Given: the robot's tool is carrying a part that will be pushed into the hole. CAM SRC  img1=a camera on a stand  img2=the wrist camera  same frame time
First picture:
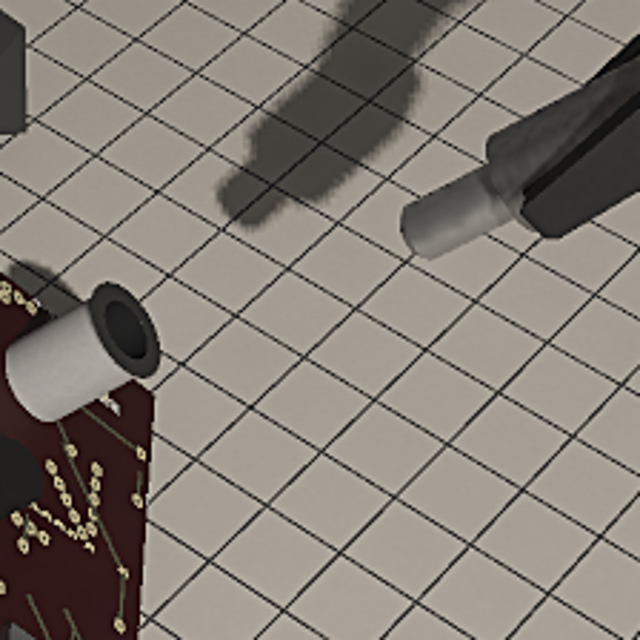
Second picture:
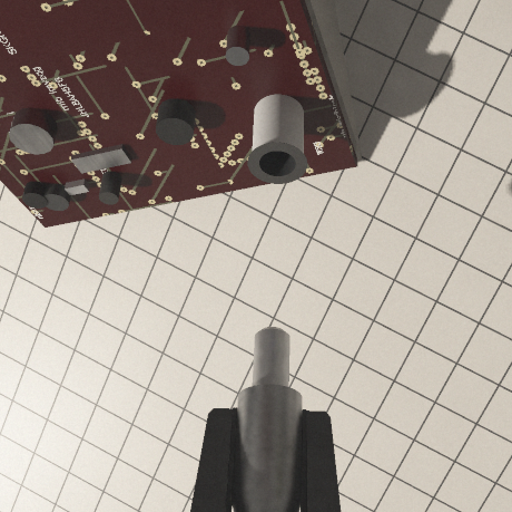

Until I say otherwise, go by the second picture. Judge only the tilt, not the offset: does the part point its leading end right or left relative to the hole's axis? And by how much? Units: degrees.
right, 0.3°
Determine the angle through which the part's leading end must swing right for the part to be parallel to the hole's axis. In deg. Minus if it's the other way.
-0.3
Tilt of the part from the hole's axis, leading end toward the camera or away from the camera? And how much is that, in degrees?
toward, 1.4°
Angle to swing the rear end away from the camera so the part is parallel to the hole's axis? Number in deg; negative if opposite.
-1.4
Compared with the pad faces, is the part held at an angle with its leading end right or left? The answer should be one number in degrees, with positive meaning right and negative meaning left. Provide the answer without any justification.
0.0
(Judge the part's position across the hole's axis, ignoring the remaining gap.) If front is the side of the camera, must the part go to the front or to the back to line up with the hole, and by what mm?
To the front, 6 mm.
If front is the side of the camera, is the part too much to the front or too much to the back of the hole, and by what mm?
Too much to the back, 6 mm.
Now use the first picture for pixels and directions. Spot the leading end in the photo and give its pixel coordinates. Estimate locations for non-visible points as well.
[411, 236]
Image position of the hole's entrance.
[125, 330]
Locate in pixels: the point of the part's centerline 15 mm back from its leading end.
[555, 162]
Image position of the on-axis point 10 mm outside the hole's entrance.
[205, 285]
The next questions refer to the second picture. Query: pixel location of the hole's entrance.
[277, 163]
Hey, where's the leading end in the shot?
[272, 332]
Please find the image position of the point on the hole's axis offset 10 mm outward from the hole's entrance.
[276, 209]
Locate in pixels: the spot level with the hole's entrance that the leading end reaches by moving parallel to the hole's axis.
[276, 185]
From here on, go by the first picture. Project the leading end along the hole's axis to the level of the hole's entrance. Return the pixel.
[160, 373]
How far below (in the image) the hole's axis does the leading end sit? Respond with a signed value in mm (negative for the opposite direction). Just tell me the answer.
5
